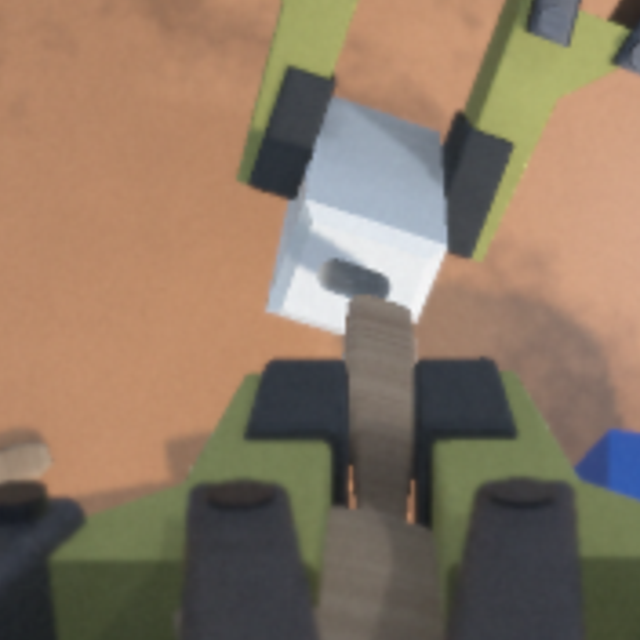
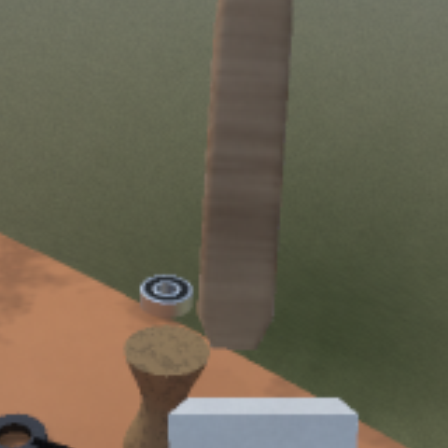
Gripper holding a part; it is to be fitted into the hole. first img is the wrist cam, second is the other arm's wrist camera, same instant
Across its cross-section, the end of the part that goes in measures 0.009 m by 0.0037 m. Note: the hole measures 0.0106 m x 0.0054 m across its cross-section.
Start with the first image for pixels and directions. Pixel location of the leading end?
[380, 306]
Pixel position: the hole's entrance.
[353, 281]
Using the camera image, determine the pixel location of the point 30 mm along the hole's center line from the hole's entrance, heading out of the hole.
[345, 391]
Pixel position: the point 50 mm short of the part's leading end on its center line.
[380, 421]
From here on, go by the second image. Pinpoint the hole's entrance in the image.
[265, 402]
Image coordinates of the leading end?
[233, 348]
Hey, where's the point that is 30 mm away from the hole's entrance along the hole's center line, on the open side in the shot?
[264, 162]
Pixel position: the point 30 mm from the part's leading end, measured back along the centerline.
[248, 98]
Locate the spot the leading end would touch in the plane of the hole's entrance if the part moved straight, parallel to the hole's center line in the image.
[233, 402]
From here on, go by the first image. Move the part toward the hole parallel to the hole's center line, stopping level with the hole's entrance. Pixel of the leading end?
[380, 285]
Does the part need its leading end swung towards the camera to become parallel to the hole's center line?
Yes
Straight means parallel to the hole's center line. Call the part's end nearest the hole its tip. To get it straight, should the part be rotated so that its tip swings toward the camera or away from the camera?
Toward the camera
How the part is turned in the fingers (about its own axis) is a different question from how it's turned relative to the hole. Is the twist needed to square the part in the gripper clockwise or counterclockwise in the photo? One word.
counterclockwise
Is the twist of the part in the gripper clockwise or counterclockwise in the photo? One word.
clockwise
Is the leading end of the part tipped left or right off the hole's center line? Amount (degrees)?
0°
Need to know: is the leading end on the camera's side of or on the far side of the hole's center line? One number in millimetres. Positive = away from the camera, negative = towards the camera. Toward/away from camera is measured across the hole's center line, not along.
+0.2
